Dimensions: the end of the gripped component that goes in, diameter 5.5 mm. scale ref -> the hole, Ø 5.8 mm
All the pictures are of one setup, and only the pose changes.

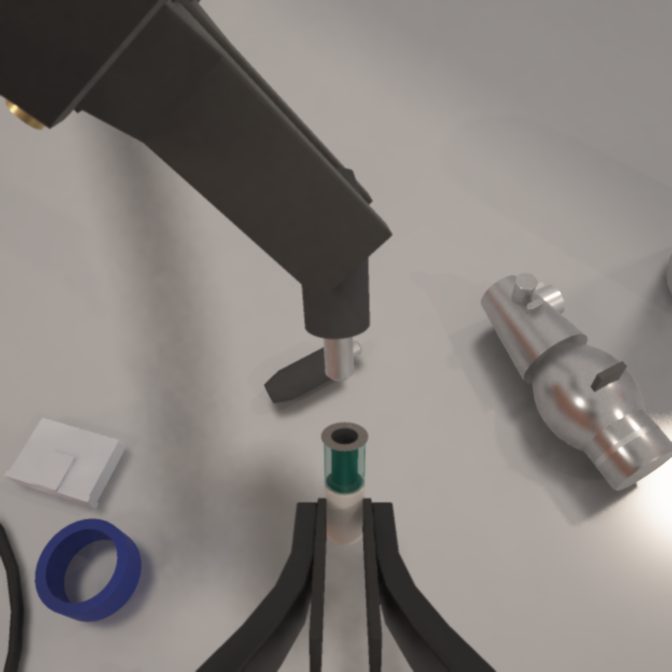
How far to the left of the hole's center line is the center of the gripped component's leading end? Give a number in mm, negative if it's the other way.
1

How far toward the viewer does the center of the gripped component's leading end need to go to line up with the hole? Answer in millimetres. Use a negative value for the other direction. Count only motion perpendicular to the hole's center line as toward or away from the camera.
-3

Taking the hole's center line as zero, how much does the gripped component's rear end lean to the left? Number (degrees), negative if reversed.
2

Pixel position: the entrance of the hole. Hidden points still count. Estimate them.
(344, 436)

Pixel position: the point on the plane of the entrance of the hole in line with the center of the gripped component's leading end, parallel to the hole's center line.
(340, 445)

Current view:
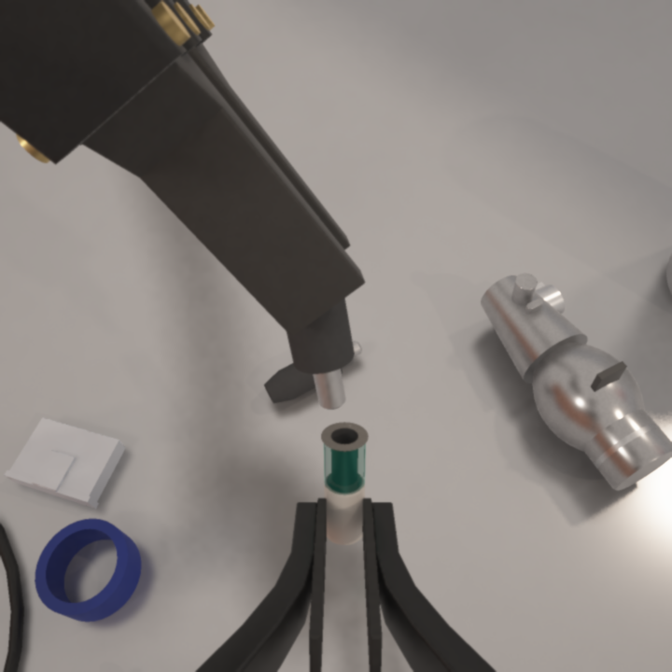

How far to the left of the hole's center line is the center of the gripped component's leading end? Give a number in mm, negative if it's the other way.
2

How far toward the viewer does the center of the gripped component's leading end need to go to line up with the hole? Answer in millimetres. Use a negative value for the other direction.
0

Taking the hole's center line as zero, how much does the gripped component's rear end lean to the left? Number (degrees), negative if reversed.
9

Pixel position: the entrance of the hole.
(344, 436)

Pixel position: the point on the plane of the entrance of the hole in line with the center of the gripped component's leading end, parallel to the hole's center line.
(333, 436)

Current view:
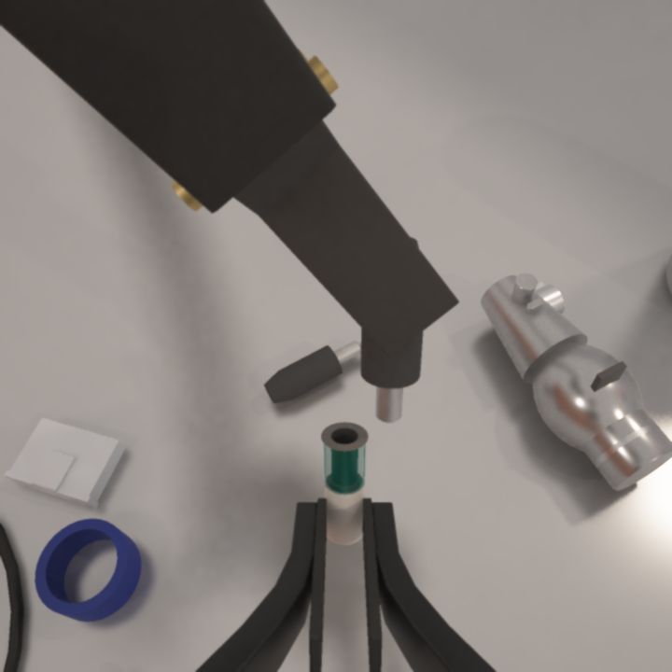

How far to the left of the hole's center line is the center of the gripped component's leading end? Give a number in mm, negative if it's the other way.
-9

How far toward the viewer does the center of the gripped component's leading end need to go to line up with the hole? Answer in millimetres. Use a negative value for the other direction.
3

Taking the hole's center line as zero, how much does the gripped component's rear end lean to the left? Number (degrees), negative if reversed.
0

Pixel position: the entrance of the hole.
(344, 436)

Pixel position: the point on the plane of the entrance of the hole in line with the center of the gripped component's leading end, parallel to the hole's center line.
(387, 429)

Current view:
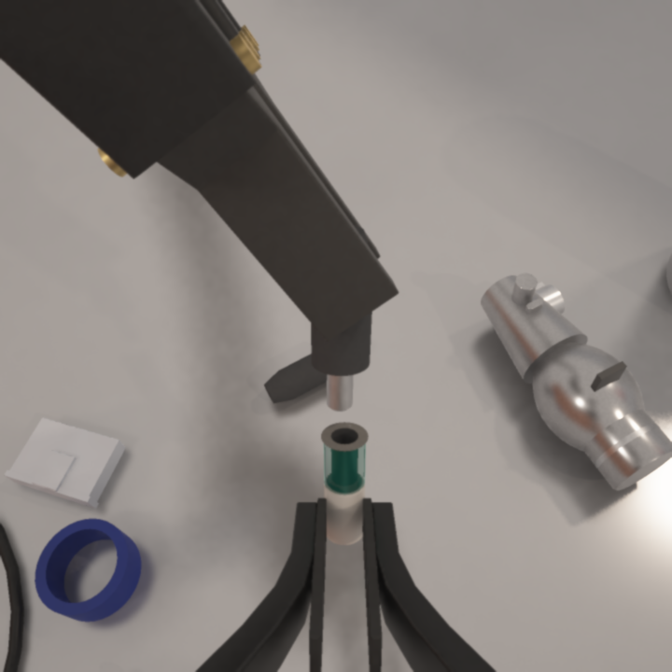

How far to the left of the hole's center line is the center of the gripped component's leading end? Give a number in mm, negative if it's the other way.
1

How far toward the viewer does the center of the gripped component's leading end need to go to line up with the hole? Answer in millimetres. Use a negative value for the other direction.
5

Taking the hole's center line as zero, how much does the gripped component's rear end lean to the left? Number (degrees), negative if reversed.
-1

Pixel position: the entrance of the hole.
(344, 436)

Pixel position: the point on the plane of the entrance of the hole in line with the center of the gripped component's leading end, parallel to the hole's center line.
(339, 422)

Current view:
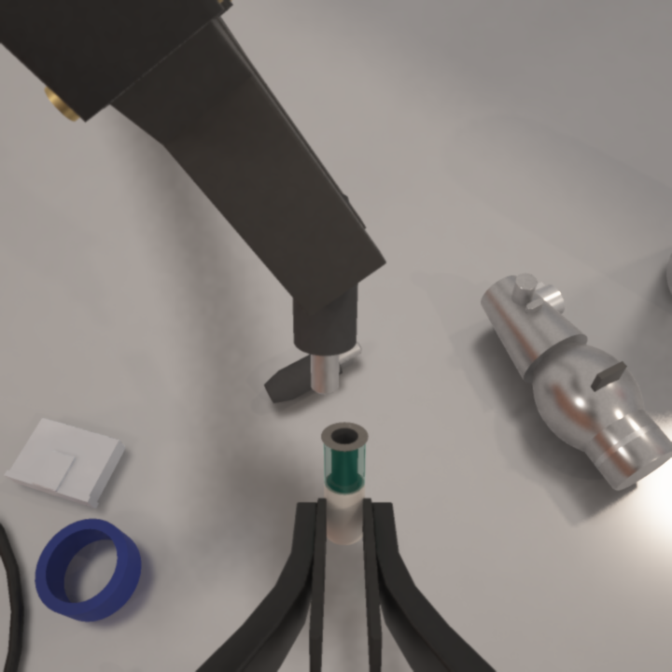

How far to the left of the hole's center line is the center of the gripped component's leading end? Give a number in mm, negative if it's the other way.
4

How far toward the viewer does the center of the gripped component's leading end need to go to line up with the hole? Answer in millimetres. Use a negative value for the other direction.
0

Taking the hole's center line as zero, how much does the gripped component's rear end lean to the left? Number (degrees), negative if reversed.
-1

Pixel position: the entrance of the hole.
(344, 436)

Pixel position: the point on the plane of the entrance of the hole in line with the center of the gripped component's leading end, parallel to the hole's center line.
(325, 437)

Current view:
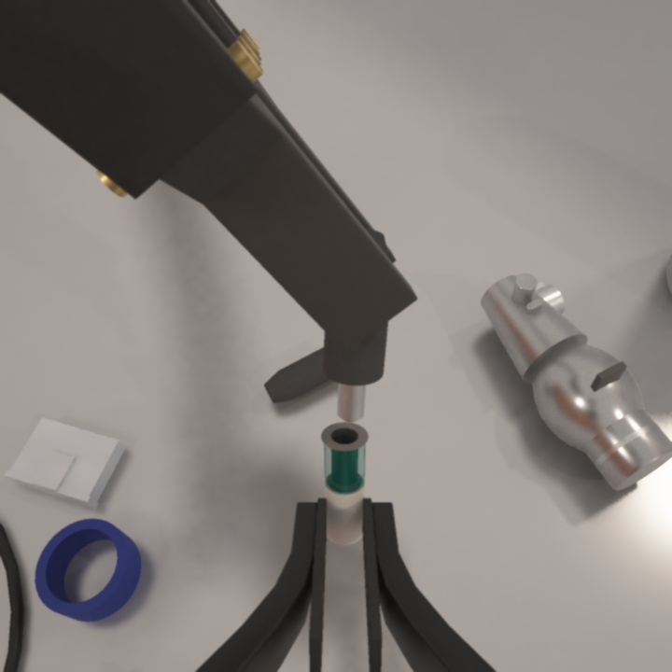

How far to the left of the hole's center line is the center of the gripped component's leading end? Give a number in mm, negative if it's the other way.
-1

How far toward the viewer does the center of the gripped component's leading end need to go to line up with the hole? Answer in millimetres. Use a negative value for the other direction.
0

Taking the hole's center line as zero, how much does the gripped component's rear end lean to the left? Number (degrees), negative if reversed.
-3

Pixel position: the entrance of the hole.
(344, 436)

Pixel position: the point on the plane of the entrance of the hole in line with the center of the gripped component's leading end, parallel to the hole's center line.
(350, 435)

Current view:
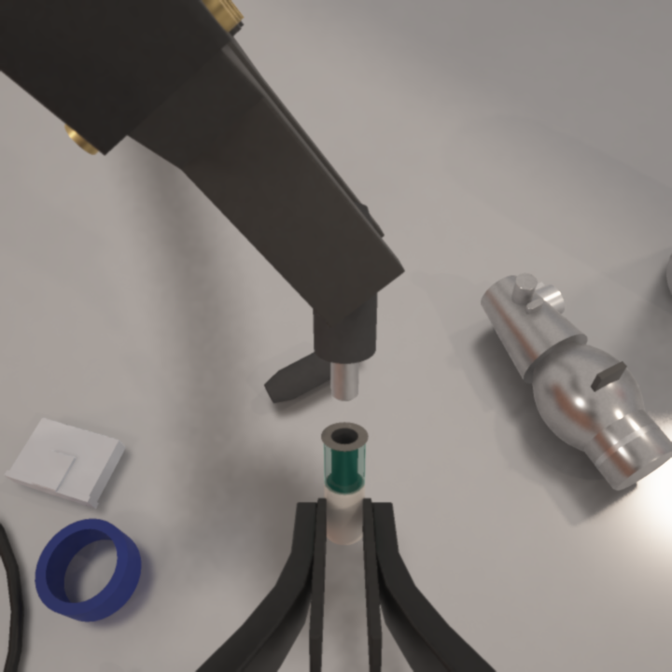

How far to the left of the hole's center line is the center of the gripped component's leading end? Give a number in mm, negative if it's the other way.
0

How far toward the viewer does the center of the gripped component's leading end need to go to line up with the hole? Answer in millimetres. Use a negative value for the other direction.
0

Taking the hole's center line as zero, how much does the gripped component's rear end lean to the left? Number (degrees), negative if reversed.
0

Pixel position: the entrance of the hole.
(344, 436)

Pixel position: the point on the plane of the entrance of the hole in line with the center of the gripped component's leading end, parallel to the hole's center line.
(344, 436)

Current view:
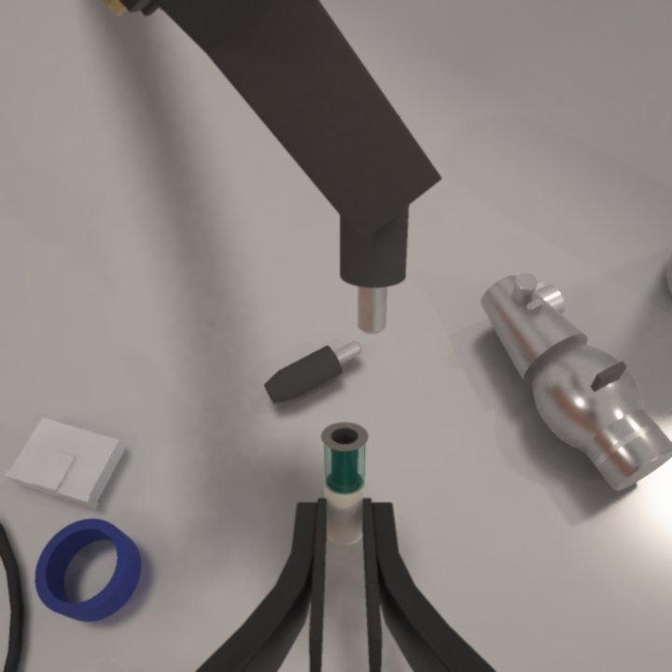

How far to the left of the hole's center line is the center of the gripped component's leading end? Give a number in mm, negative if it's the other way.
-5

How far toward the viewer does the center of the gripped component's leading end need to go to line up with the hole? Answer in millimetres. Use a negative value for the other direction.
0

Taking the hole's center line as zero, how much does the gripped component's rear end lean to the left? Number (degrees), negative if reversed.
0

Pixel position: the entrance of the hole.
(344, 436)

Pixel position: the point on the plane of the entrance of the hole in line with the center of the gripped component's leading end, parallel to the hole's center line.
(368, 435)
